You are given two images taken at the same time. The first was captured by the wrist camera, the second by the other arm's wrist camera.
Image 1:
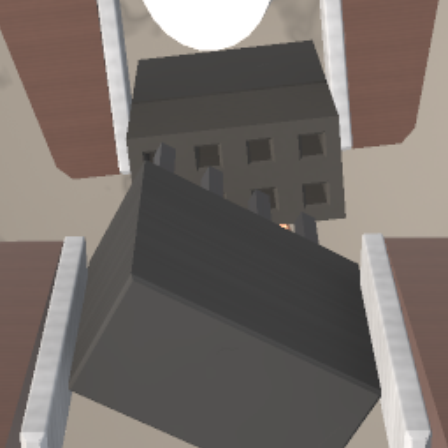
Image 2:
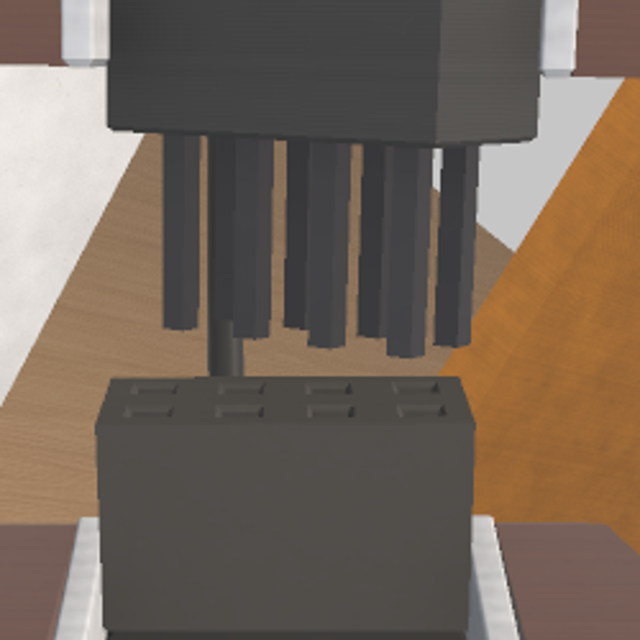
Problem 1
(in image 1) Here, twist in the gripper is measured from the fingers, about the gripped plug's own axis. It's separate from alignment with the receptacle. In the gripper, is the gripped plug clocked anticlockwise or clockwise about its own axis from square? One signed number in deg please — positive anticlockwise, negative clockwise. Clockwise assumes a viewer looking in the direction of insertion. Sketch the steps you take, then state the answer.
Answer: Across its tip, its midline runs from (145, 170) to (298, 244)
Square in the fingers, that would run from (136, 209) to (309, 207)
So it's rolled about 29° clockwise
So: -29
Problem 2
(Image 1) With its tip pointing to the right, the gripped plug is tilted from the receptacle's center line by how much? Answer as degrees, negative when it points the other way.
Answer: 1
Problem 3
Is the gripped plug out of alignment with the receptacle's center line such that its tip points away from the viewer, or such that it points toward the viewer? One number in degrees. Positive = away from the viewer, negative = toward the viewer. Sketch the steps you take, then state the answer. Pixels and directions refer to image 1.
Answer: Tip at (223, 208)
30 mm back along its center line: (224, 374)
If it were straight, that would be at (230, 346)
The difference has a component of 27.3 px away from the viewer
At about 11.67 px/mm, that's 27.3 / 11.67 = 2.3 mm
Its back end leans asin(2.3 / 30) = 4° that way, so its tip points toward the viewer
So: -4
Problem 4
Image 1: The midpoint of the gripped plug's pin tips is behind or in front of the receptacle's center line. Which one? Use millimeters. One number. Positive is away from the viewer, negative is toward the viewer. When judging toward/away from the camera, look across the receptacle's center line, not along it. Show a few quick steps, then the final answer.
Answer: Image 1: tip at (223, 208), receptacle at (237, 179)
Image 2: tip at (313, 336), receptacle at (285, 399)
Let g be the gap along the axis, d the offset away from image 1's camera, and s the offset to the right in image 1
s ≈ -1.6 mm
In image 1 it looks 2.7 mm out along the axis: 0.33 g + 0.94 d + 0.02 s = 2.7
In image 2 it looks 3.6 mm out along the axis: 0.97 g + 0.25 d + 0.01 s = 3.6
Solving: g = 3.3 mm, d = 1.8 mm
So: 1.8
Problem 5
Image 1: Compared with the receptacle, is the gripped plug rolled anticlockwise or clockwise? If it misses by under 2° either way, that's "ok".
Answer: Clockwise
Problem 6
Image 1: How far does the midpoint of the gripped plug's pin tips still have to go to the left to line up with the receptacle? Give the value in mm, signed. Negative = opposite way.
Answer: -1.6
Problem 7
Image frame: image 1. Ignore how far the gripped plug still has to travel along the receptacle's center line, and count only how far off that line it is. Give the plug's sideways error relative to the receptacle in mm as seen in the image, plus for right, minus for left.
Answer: -1.6 mm
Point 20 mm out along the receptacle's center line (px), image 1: (244, 257)
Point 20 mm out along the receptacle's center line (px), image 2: (284, 34)
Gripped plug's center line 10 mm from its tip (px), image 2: (318, 157)
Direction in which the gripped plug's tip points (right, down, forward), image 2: [-0.02, 0.96, 0.29]
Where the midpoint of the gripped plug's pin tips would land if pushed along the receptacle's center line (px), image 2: (313, 391)
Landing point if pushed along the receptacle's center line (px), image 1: (222, 196)
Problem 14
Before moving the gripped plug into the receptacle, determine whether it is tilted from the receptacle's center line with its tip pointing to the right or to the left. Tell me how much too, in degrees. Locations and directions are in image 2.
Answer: 1° left
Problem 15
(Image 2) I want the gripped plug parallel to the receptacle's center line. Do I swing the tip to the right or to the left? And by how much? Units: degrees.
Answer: 1° right
